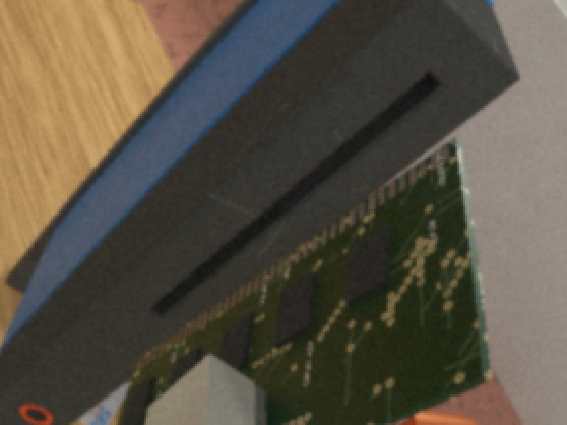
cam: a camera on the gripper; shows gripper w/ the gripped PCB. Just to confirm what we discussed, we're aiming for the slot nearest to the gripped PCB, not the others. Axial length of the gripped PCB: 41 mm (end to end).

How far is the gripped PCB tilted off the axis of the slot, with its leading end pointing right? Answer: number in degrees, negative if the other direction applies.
0

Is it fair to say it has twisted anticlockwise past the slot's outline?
No

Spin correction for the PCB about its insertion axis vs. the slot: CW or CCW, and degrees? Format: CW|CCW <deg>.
CCW 2

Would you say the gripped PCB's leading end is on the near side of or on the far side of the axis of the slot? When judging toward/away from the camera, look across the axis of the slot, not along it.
Near side

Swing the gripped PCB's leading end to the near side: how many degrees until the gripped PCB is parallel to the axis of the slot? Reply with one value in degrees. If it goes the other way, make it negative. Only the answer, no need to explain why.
-2

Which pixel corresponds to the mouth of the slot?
(272, 215)

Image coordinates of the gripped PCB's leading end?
(269, 271)

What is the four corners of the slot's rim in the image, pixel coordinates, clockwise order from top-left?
(149, 310), (427, 75), (440, 88), (160, 318)

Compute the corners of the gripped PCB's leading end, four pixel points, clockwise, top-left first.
(140, 356), (445, 142), (452, 149), (147, 360)

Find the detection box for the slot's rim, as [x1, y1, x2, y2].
[149, 75, 440, 318]

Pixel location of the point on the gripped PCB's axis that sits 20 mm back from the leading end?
(253, 365)

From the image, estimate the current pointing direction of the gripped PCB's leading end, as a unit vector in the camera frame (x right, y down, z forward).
[0.15, -0.71, 0.69]

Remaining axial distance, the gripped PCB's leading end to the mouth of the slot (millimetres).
17.4 mm

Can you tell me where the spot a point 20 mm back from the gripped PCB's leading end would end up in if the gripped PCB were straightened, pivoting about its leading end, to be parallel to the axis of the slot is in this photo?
(254, 363)

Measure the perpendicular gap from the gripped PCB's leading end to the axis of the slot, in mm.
2.6 mm
